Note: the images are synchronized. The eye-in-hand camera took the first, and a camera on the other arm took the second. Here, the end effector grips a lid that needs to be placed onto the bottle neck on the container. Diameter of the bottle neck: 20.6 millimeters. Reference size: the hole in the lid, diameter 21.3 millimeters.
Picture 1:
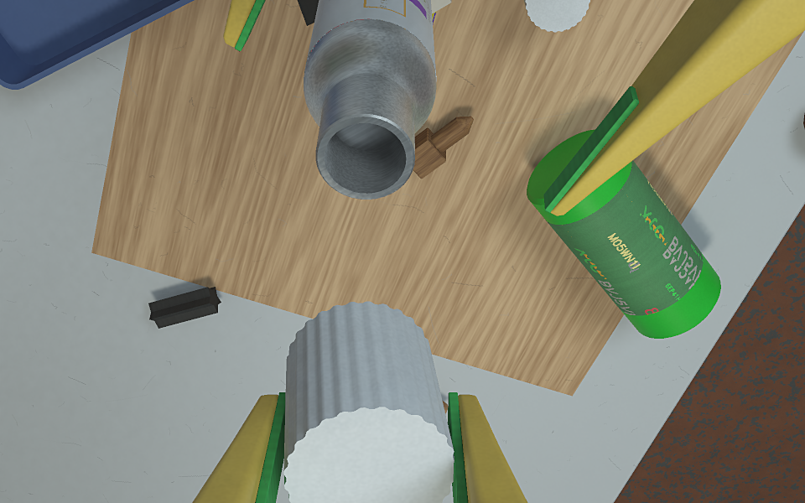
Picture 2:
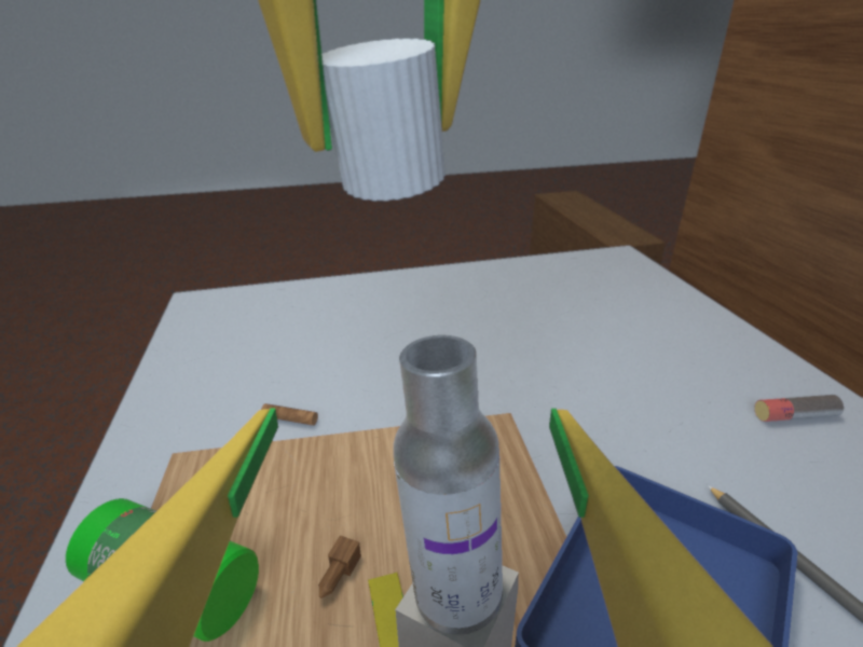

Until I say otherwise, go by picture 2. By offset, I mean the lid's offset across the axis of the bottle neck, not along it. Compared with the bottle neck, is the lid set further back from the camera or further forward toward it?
Further back
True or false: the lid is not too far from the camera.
False
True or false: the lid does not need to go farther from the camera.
True
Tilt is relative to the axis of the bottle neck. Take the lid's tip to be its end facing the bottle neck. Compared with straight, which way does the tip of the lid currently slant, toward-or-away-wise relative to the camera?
Away from the camera
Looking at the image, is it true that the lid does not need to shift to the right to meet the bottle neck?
No
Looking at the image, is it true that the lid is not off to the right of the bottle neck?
Yes
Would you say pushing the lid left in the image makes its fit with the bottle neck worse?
Yes
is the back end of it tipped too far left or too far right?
left
